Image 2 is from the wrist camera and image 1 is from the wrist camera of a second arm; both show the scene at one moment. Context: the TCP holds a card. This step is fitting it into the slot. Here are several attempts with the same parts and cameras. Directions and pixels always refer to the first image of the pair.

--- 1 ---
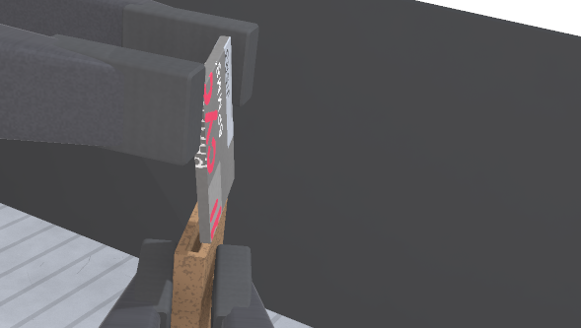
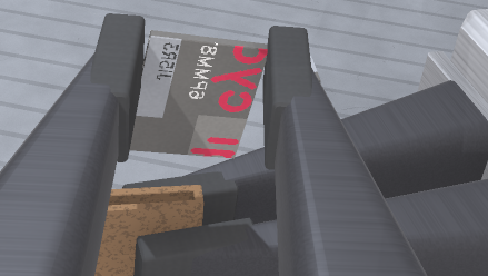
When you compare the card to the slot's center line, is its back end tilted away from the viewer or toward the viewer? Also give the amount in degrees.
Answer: 6.8° toward
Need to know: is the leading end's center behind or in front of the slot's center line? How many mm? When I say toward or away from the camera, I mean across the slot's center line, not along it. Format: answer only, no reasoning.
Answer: 9.8 mm in front
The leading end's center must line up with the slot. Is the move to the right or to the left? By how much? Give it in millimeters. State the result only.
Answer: 3.0 mm left
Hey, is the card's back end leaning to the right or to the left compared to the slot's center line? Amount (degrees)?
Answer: 6.6° left
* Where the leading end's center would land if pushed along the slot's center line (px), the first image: (214,247)
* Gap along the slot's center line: 9.2 mm

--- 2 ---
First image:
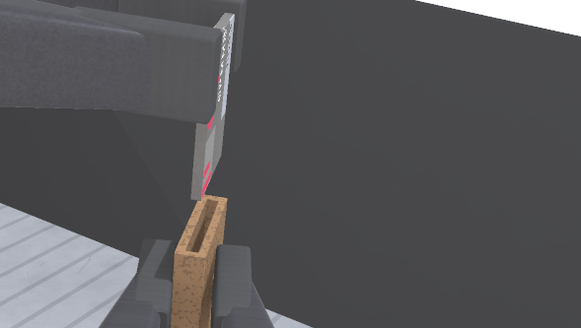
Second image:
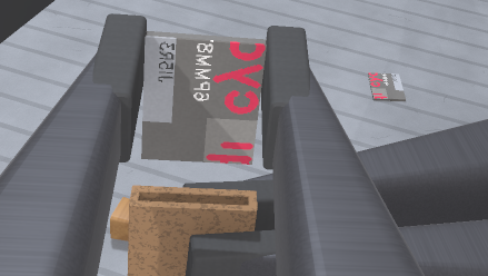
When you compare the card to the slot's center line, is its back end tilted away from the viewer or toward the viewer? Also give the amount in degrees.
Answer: 0.0°
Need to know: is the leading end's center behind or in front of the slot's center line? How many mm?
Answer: 0.0 mm
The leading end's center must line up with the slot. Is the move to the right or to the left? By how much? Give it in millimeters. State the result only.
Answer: 0.0 mm
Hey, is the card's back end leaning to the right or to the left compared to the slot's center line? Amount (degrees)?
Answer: 0.0°
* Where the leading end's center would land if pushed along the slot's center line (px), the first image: (202,223)
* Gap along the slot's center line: 11.6 mm

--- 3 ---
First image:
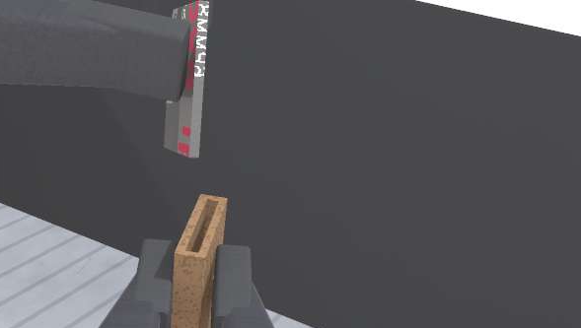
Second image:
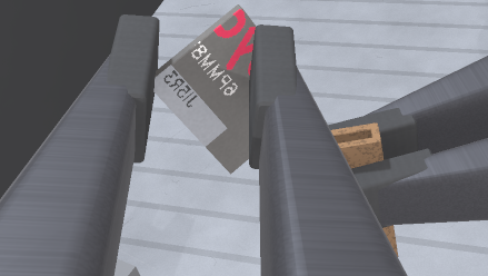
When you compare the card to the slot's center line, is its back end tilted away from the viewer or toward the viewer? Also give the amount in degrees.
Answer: 19.0° away
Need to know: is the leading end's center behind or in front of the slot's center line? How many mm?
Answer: 11.2 mm behind
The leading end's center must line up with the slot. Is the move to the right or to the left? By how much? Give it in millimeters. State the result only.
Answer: 6.2 mm right
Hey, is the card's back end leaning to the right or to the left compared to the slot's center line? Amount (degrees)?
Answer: 0.6° left
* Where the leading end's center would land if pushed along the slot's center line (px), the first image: (177,198)
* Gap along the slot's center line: 11.6 mm

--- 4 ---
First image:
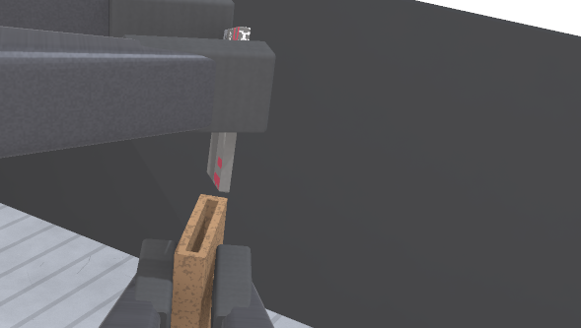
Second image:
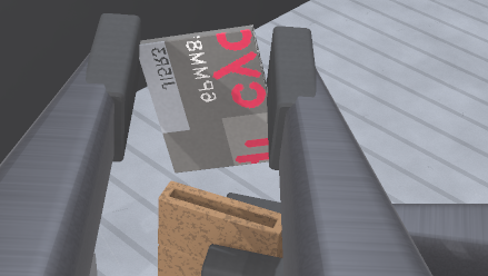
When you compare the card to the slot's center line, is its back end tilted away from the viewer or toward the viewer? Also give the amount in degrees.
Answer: 16.6° away
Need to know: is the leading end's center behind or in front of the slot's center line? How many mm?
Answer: 0.4 mm in front
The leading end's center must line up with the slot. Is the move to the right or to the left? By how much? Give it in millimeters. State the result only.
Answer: 2.2 mm left
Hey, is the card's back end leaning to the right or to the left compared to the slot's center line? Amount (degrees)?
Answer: 1.9° right
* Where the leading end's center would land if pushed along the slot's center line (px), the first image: (213,225)
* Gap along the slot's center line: 10.6 mm

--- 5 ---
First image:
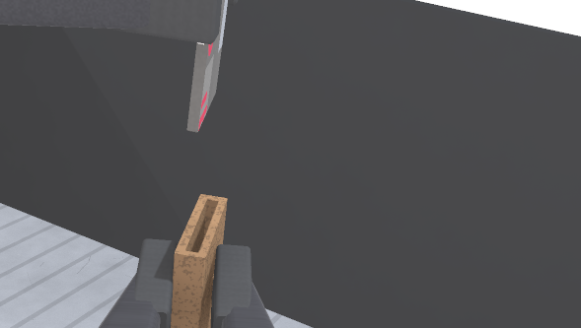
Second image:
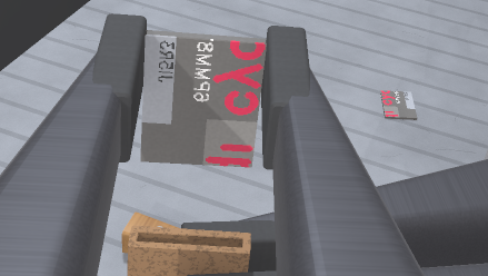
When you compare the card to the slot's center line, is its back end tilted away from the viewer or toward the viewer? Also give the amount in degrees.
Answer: 0.5° toward
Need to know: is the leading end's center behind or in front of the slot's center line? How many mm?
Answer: 0.2 mm behind
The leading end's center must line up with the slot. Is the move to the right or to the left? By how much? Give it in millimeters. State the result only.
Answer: 2.1 mm right
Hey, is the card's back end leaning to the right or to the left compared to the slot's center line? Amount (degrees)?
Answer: 2.3° right
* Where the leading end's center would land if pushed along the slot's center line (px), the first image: (193,222)
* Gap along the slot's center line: 26.1 mm

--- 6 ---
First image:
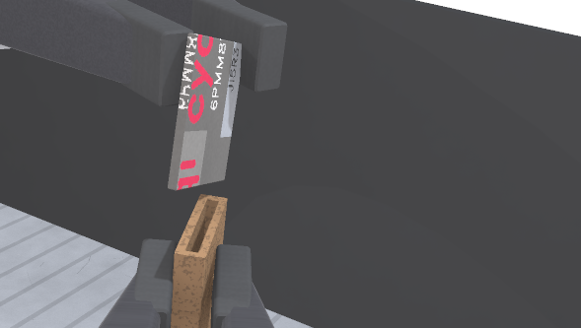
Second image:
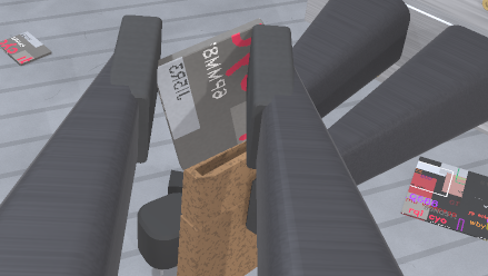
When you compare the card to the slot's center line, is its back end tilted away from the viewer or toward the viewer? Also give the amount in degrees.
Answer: 15.6° away
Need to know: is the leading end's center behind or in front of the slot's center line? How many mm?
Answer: 6.2 mm behind
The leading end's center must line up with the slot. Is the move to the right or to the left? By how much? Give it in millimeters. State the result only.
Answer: 1.8 mm right
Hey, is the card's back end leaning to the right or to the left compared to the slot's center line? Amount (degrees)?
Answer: 3.4° right
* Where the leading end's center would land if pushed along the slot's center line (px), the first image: (195,209)
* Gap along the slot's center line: 6.5 mm
